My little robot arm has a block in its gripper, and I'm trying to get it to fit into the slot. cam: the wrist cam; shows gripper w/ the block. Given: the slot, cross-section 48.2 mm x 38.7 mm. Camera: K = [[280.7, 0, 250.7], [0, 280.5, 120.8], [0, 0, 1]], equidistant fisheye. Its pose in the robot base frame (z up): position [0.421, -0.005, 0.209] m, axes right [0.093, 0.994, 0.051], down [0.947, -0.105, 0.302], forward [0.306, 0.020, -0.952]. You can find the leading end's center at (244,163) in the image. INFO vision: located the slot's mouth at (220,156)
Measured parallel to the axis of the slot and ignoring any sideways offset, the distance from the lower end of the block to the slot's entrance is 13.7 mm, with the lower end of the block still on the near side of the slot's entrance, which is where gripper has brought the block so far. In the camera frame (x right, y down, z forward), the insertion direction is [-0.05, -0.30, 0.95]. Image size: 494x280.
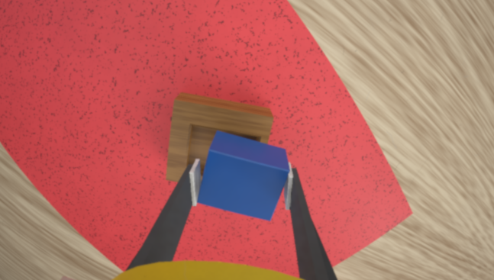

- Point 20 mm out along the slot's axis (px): (219,169)
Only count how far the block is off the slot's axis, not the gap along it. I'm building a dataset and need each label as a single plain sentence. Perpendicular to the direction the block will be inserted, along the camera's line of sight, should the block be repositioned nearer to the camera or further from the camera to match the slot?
It should be repositioned further from the camera.
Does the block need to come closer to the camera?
No.
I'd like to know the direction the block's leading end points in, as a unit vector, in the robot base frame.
[0.02, 0.08, -1.00]
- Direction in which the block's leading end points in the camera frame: [0.03, -0.30, 0.95]
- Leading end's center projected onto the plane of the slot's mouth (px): (243,155)
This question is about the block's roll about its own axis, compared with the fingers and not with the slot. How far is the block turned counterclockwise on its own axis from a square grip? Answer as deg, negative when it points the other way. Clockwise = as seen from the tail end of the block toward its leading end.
-14
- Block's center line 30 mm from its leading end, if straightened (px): (245,186)
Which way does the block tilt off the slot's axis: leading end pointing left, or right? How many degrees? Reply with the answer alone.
Right, 5°
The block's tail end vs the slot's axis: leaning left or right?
Left
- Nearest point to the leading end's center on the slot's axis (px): (219,165)
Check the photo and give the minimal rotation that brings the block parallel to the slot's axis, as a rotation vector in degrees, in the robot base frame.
[-5, 1, 0]
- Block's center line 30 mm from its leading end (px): (241,186)
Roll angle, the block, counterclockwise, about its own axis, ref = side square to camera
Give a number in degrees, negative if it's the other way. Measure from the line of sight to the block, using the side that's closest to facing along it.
-9
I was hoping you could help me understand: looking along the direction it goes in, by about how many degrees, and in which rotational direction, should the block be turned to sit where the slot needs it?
4° counterclockwise
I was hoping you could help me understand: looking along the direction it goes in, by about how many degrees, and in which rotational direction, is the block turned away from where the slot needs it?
4° clockwise
